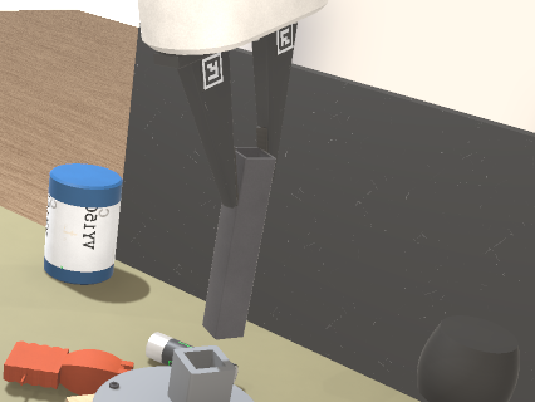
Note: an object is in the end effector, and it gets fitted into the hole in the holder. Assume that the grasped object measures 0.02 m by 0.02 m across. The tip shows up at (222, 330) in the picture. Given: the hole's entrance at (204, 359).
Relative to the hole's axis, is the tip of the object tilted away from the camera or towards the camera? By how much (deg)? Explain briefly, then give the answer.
Tip at (222, 330)
50 mm back along its center line: (235, 256)
If it were straight, that would be at (235, 256)
The difference has a component of 0.0 px towards the camera
At about 0.65 px/mm, that's 0.0 / 0.65 = 0.0 mm
Its rear end leans asin(0.0 / 50) = 0° that way
Answer: 0°
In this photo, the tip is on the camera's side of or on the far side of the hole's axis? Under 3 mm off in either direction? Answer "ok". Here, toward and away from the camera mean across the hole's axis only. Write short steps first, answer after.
Tip at (222, 330), hole at (204, 359)
Gap along the axis ≈ 19.5 mm
Pushed straight in, it lands at (218, 357)
Its miss has a component of 3.6 px away from the camera
Scale that way ≈ 0.79 px/mm
Offset = 3.6 / 0.79 = 4.6 mm
Answer: far side
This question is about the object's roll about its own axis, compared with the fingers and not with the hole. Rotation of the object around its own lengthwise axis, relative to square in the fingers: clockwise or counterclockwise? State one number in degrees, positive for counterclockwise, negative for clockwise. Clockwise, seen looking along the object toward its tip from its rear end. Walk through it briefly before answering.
Across its tip, its midline runs from (208, 332) to (237, 329)
Square in the fingers, that would run from (213, 335) to (232, 325)
So it's rolled about 27° clockwise
Answer: -27
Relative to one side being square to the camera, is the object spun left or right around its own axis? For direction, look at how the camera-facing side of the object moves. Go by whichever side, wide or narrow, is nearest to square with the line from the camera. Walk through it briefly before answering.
Across its tip, its midline runs from (208, 332) to (237, 329)
Square to the camera, that would run from (206, 327) to (238, 333)
So it's rolled about 31° right
Answer: right
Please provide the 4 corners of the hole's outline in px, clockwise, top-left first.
(183, 352), (212, 349), (226, 366), (196, 369)
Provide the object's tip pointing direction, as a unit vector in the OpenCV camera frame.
[-0.15, 0.88, 0.44]
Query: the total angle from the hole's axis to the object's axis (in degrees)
0°
